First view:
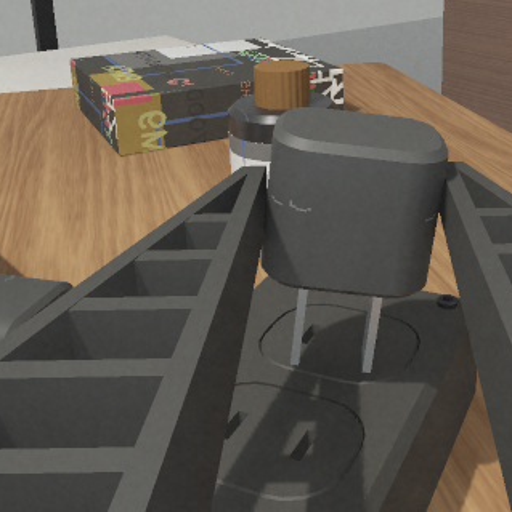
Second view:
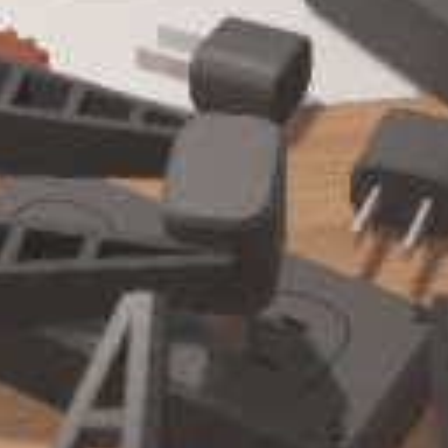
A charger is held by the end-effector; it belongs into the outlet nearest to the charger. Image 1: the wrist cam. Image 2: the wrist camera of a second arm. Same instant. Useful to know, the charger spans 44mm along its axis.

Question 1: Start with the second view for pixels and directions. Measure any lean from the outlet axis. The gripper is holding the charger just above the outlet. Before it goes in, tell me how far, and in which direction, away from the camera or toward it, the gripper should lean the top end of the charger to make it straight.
7.6 degrees, away from the camera

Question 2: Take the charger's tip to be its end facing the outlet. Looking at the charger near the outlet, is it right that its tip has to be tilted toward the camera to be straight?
Yes

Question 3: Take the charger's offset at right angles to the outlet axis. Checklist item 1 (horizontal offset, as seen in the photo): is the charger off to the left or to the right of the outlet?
Left

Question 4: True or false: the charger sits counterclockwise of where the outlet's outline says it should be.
True.

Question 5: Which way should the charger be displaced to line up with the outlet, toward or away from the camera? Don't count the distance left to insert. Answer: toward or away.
toward

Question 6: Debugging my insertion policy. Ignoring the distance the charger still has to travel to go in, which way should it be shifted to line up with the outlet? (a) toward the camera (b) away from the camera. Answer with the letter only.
a

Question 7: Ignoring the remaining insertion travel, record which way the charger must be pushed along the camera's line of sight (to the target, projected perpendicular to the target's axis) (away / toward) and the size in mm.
Toward, 3 mm

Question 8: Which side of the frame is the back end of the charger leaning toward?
Left

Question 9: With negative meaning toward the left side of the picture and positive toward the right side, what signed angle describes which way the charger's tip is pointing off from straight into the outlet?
+2.3°

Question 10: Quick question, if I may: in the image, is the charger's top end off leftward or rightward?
It is off 2.3° leftward.
